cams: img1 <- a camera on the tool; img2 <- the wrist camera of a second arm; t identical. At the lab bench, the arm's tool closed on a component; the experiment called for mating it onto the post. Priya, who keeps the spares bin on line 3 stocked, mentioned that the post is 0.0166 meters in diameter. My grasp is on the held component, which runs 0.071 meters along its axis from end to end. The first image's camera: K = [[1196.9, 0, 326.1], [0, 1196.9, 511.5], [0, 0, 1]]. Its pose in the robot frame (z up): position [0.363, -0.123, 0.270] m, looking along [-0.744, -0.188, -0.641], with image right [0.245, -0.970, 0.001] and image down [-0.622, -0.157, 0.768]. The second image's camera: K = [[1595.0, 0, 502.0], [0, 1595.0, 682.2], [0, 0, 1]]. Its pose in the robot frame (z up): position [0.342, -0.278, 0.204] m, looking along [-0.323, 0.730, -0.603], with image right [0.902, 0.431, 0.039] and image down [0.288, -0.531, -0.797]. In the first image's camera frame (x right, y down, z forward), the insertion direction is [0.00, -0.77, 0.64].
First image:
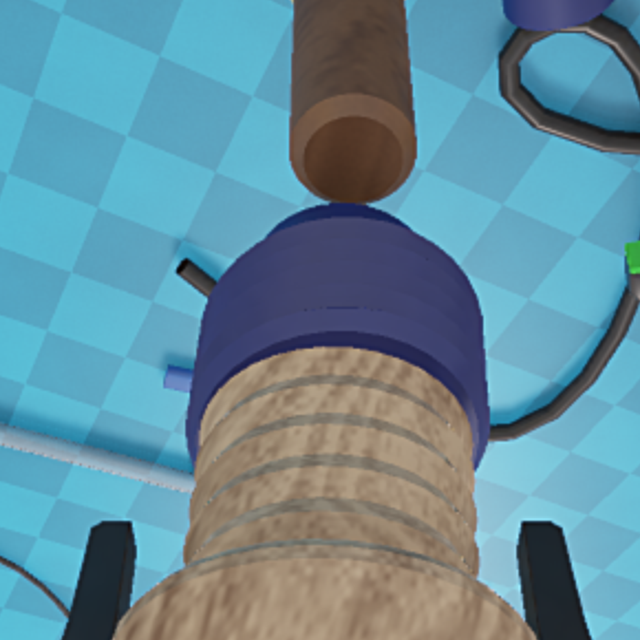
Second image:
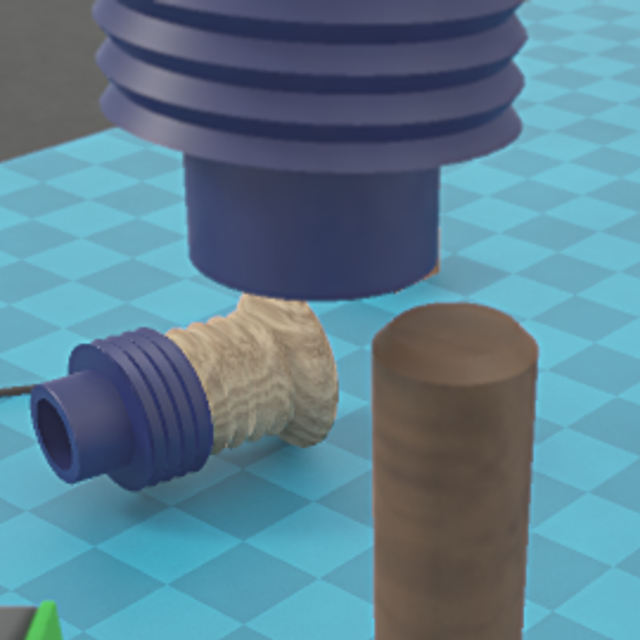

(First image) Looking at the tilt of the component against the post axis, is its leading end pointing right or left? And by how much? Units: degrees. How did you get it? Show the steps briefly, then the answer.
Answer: Leading end at (342, 277)
50 mm back along its center line: (330, 573)
If it were straight, that would be at (347, 576)
The difference has a component of 16.6 px left
At about 9.32 px/mm, that's 16.6 / 9.32 = 1.8 mm
Its back end leans asin(1.8 / 50) = 2° that way, so its leading end points right
Answer: 2° right
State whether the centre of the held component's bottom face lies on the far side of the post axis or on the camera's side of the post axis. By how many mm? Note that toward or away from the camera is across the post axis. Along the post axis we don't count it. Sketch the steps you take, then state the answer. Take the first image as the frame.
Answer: The first image: leading end at (342, 277), post at (353, 160)
The second image: leading end at (314, 255), post at (455, 328)
Let g be the gap along the axis, d the offset away from the first image's camera, and s the offset to the right in the first image
s ≈ -1.6 mm
In the first image it looks 15.0 mm out along the axis: 0.56 g + 0.83 d + 0.01 s = 15.0
In the second image it looks 6.5 mm out along the axis: 0.91 g + 0.08 d - 0.41 s = 6.5
Solving: g = 5.1 mm, d = 14.6 mm
Answer: 14.6 mm to the far side
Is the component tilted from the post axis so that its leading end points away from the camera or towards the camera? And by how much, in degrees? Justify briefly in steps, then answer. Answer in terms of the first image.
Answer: If it were straight, the component would be seen about 39° from end-on
It's seen about 39° from end-on
Its back end leans 39 - 39 = 0°
Answer: 0°
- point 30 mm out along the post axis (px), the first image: (357, 316)
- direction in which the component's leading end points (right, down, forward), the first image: [0.04, -0.76, 0.65]
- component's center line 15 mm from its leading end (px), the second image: (312, 98)
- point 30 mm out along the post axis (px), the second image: (463, 6)
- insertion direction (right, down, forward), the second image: [-0.04, 0.80, 0.60]
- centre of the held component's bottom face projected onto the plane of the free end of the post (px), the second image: (315, 306)
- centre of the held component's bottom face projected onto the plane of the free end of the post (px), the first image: (342, 252)
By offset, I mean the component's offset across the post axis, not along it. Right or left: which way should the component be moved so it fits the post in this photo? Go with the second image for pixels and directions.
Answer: right
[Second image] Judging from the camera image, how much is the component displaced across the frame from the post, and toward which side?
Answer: 13.8 mm toward the left
